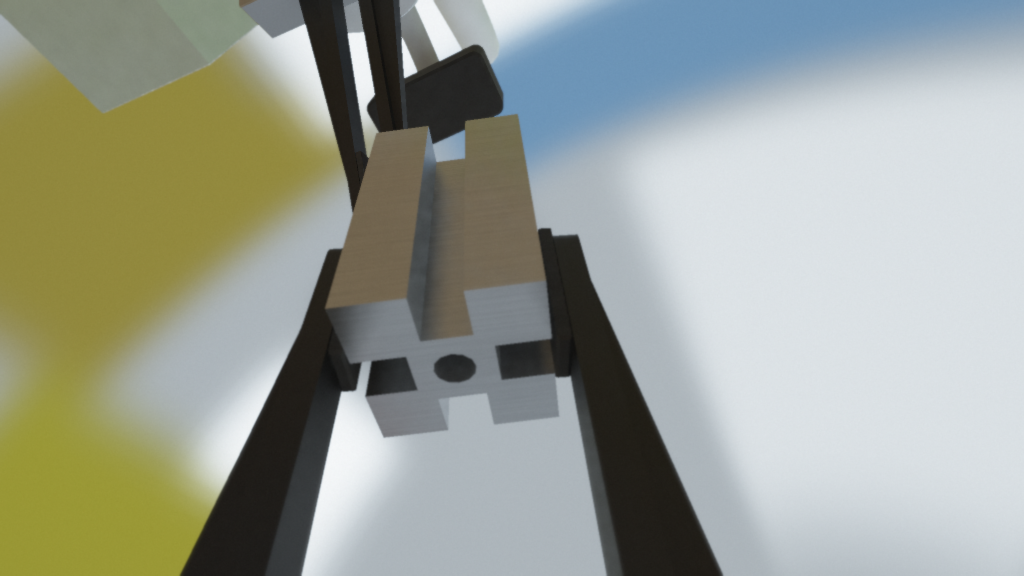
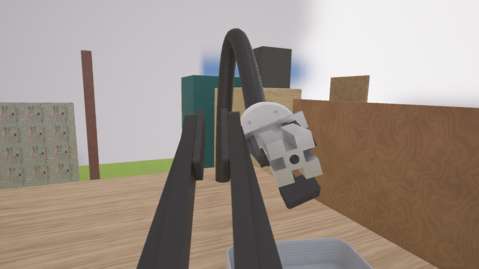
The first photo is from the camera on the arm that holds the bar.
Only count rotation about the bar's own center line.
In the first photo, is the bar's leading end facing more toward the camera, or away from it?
away
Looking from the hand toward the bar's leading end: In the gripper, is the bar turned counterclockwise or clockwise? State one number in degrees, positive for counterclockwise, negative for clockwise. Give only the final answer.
5
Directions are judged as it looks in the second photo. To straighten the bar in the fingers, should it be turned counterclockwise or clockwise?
counterclockwise
